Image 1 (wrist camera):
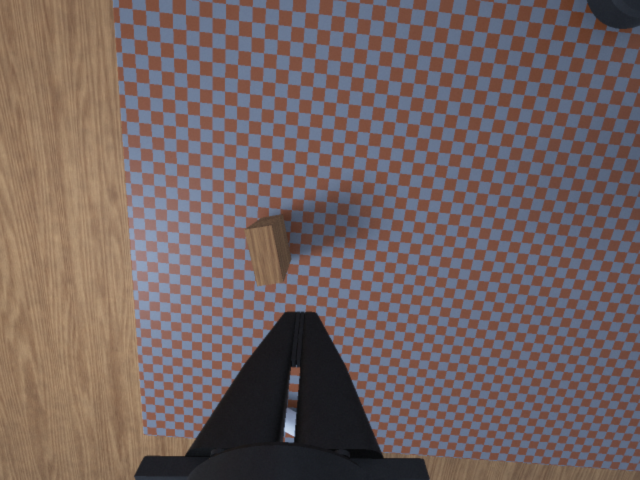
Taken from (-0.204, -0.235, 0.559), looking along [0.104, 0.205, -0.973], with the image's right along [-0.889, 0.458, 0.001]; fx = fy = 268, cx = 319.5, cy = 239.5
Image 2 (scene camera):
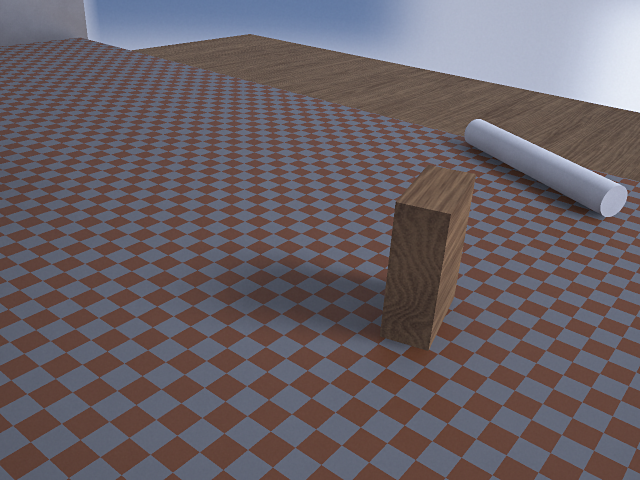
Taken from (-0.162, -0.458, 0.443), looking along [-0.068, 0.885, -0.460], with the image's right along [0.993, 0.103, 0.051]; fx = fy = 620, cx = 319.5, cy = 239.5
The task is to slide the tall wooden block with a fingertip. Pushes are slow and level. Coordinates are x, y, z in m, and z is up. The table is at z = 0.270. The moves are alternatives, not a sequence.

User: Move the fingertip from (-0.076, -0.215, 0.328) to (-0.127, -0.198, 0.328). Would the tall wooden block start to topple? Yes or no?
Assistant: Yes

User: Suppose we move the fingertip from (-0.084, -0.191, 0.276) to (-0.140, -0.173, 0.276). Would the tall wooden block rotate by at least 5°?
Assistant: Yes.
